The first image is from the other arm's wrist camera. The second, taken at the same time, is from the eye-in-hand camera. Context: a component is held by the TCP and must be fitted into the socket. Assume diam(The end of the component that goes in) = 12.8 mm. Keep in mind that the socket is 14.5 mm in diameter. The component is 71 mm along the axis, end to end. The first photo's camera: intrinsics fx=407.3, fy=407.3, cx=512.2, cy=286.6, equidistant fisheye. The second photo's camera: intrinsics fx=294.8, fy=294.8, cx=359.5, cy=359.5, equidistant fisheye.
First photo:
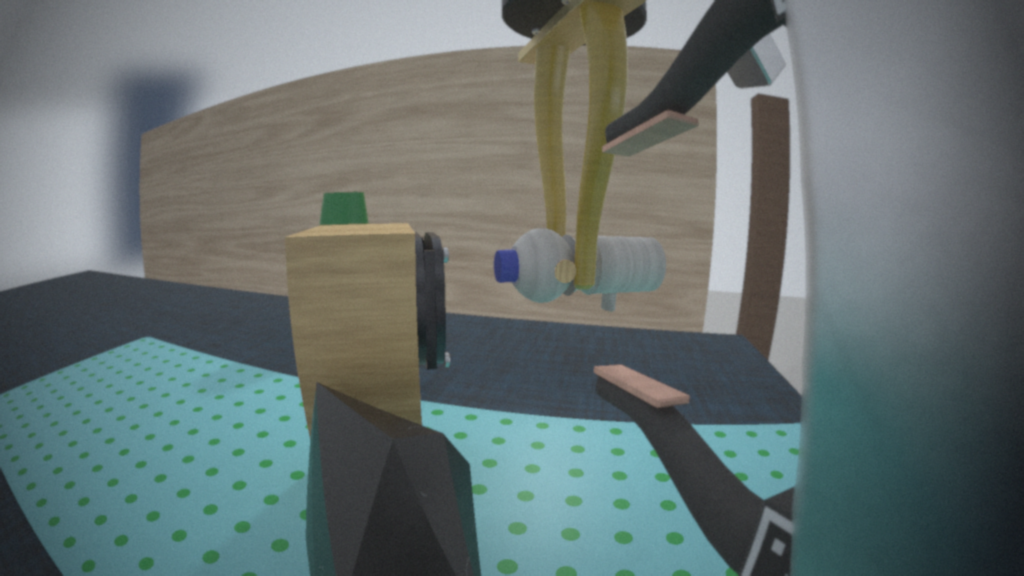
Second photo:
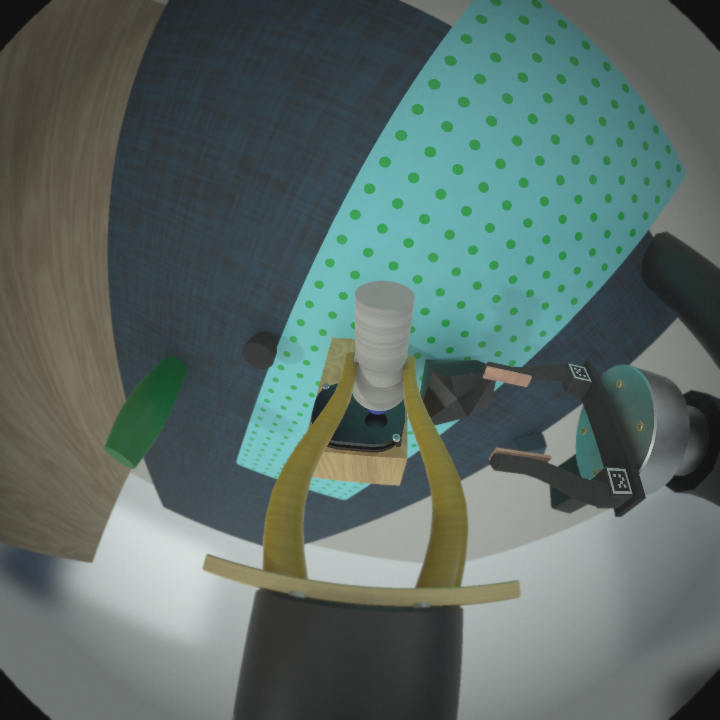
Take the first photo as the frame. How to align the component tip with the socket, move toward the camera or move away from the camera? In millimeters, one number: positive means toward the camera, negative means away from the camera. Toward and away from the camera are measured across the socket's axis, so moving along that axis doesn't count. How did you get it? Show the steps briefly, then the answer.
The first photo: tip at [497, 266], socket at [439, 284]
The second photo: tip at [377, 405], socket at [376, 420]
Let g be the gap along the axis, d the offset away from the first photo's camera, and s the offset downward in the first photo
s ≈ -6.3 mm
In the first photo it looks 22.5 mm out along the axis: 0.99 g - 0.11 d = 22.5
In the second photo it looks 0.1 mm across the axis (right is positive): -0.98 d + 0.18 s = 0.1
Solving: g = 22.6 mm, d = -1.3 mm
Answer: -1.3
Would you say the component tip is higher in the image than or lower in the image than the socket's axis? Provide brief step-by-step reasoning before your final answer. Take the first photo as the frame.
Tip at [497, 266], socket at [439, 284]
Gap along the axis ≈ 22.5 mm
Pushed straight in, it lands at [439, 267]
Its miss has a component of 16.7 px up in the image
Scale that way ≈ 2.66 px/mm
Offset = 16.7 / 2.66 = 6.3 mm
Answer: Higher
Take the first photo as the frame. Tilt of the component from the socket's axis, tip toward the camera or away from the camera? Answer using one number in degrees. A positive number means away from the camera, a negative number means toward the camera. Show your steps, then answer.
Tip at [497, 266]
50 mm back along its center line: [610, 264]
If it were straight, that would be at [610, 264]
The difference has a component of 0.0 px away from the camera
At about 1.17 px/mm, that's 0.0 / 1.17 = 0.0 mm
Its back end leans asin(0.0 / 50) = 0° that way
Answer: 0
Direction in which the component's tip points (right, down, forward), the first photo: [-0.96, 0.03, -0.29]
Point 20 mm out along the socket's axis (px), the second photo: [377, 400]
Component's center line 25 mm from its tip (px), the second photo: [379, 374]
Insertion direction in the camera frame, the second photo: [0.00, 0.74, 0.67]
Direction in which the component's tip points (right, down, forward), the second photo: [0.00, 0.74, 0.67]
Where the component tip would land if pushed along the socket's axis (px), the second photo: [375, 428]
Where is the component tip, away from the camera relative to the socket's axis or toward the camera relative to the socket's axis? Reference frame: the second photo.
Toward
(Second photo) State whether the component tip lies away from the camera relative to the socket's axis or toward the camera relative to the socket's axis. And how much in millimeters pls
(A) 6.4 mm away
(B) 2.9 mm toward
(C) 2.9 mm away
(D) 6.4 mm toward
D
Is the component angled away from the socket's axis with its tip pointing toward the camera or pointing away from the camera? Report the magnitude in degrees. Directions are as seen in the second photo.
0 degrees
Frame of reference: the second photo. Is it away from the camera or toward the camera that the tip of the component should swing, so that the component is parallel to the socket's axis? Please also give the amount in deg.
0 degrees
